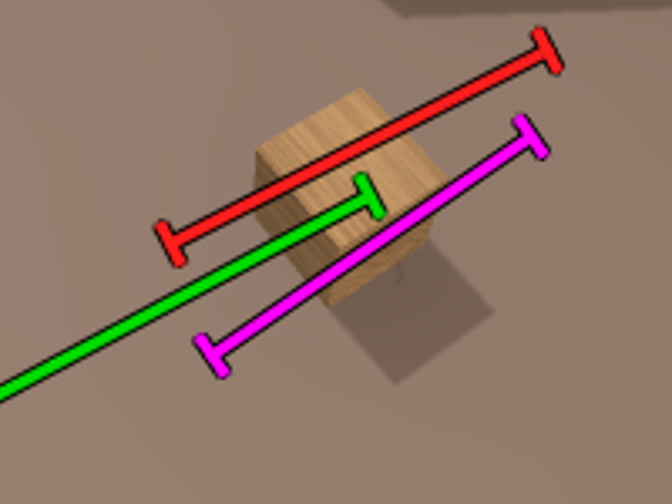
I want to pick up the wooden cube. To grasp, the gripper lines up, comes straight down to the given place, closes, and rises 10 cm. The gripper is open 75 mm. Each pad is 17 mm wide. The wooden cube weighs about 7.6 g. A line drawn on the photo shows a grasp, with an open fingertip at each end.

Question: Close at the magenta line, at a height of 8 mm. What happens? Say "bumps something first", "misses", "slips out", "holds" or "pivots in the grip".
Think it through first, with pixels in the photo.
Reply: Open fingertips: [212, 355] and [531, 136]
Way in: clear.
The fingers overlap it by 15 mm from their tips.
Width at the pads: 23 mm
Once gripped, the pads press on it head-on.
Weight: about 7.6 g
Center of mass: [344, 197], 8 mm horizontally from the middle of where it's gripped
The pads can hold that.
Answer: holds
